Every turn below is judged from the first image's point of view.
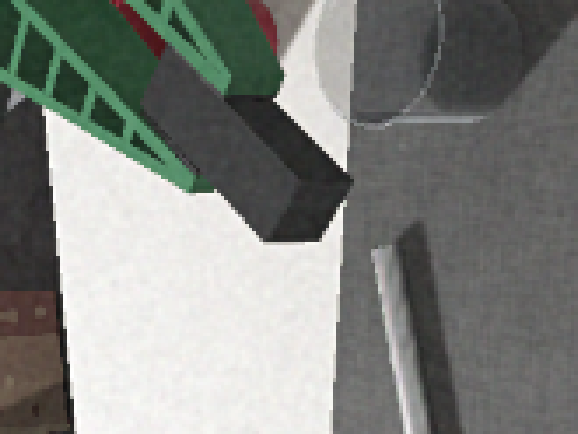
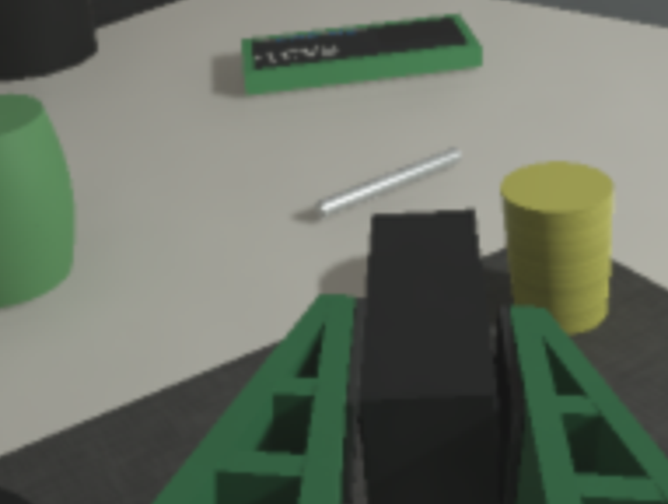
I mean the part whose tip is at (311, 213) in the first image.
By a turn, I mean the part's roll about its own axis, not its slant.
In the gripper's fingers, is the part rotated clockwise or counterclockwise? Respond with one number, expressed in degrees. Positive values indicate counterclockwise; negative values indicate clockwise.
-8
